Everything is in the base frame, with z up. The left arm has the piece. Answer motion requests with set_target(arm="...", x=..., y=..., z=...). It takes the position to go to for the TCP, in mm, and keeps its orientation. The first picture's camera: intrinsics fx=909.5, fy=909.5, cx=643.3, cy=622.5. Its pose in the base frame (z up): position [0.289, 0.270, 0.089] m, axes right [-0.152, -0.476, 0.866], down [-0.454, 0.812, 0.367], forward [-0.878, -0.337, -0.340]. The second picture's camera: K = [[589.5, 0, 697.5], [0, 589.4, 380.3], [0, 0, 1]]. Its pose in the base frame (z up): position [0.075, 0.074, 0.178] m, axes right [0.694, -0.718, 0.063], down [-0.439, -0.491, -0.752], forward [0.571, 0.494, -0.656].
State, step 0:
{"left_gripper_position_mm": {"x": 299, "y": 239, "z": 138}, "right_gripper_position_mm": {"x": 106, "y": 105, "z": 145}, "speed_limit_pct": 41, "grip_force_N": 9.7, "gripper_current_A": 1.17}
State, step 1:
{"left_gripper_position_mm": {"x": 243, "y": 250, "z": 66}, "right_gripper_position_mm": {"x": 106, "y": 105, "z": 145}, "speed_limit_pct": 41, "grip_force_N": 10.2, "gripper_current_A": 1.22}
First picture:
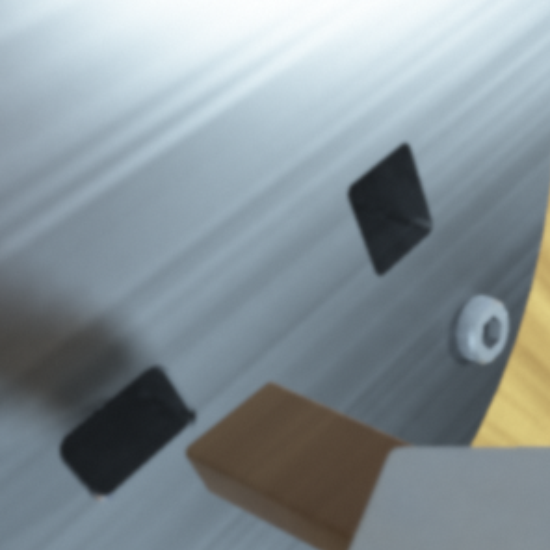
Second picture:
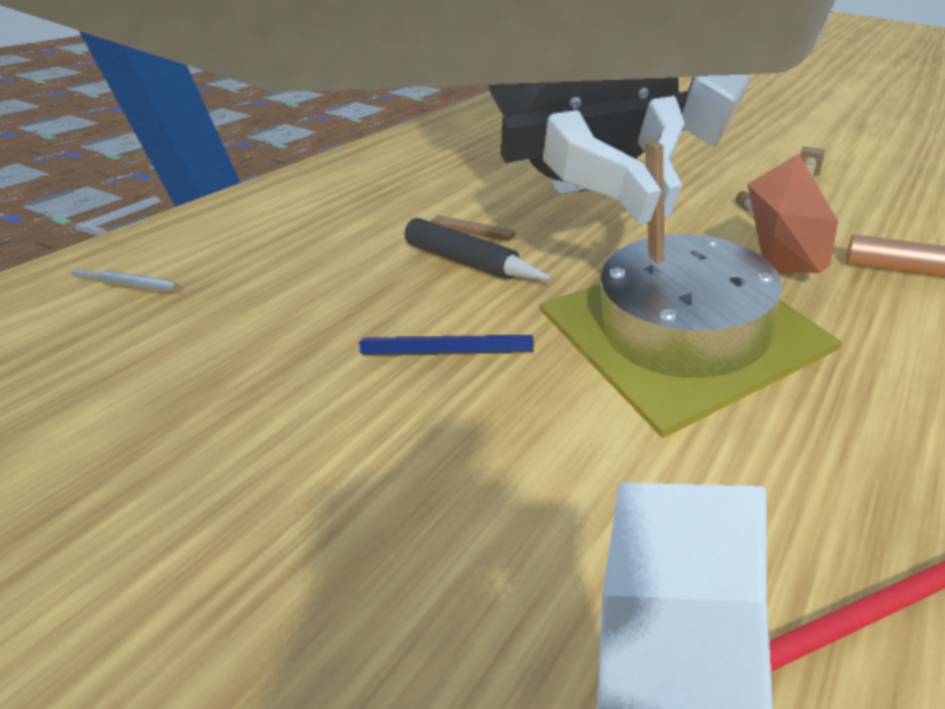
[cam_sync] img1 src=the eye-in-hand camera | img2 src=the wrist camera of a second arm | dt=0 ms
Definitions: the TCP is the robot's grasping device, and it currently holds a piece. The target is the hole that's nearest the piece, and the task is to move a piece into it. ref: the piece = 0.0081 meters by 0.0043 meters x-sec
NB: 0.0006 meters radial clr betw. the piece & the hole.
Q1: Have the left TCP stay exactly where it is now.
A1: set_target(arm="left", x=243, y=250, z=66)
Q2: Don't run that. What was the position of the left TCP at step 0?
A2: {"x": 299, "y": 239, "z": 138}
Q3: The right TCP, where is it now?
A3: {"x": 106, "y": 105, "z": 145}
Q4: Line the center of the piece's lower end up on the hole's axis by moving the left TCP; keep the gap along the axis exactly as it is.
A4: set_target(arm="left", x=244, y=253, z=66)
